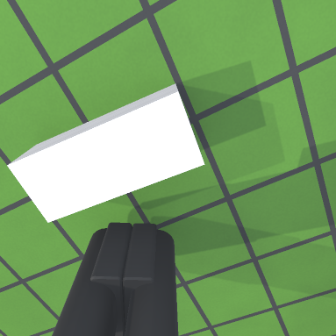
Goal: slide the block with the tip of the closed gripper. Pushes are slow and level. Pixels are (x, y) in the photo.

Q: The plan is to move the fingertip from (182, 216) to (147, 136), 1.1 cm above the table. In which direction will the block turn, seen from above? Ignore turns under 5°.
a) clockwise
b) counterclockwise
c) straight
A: b
